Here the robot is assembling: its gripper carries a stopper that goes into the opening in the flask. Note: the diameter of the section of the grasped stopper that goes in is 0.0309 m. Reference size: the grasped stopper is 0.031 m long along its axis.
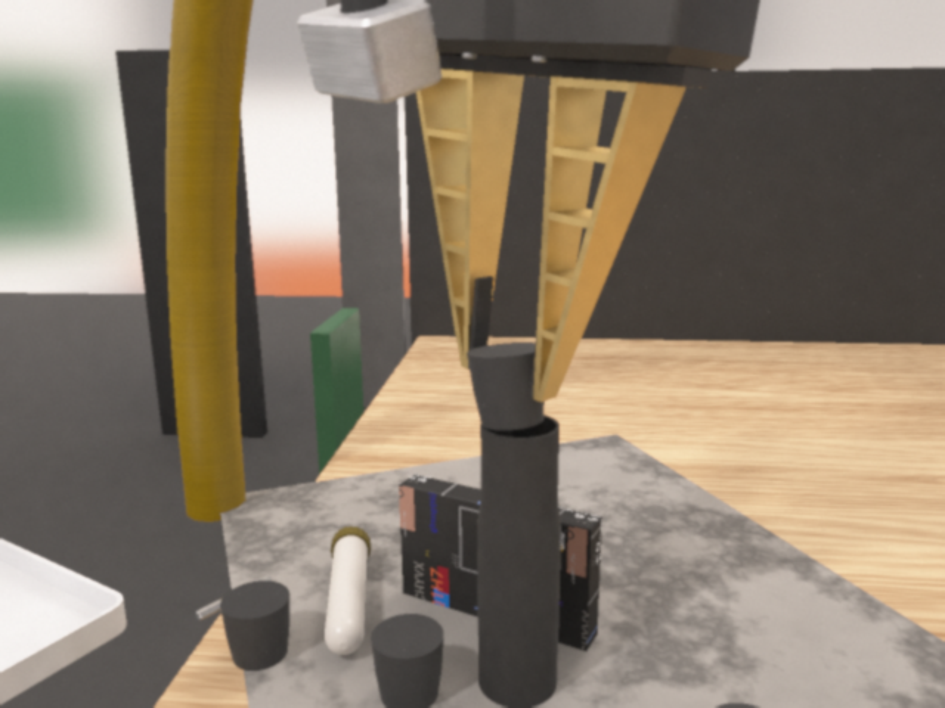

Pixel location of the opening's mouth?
(519, 424)
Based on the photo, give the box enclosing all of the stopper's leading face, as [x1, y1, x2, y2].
[481, 412, 543, 429]
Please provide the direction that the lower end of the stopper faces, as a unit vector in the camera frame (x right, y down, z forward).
[0.10, 0.98, 0.17]
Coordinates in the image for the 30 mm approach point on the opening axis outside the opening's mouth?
(520, 356)
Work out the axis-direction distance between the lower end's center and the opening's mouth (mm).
1.8
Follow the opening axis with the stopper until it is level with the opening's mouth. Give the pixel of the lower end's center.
(512, 424)
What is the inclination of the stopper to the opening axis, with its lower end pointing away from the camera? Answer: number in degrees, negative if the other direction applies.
-4.7
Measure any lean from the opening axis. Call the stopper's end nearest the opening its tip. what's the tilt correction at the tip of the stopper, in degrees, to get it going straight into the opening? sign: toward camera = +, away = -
-4.7°
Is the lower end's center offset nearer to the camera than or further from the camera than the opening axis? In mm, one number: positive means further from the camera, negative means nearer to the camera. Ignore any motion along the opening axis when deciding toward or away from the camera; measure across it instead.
-0.5
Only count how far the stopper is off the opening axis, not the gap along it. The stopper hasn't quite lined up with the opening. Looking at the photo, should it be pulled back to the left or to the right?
It should be pulled back to the right.
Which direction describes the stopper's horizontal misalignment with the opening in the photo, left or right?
Left
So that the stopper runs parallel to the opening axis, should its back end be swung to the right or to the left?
right
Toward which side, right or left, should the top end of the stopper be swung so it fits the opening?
right
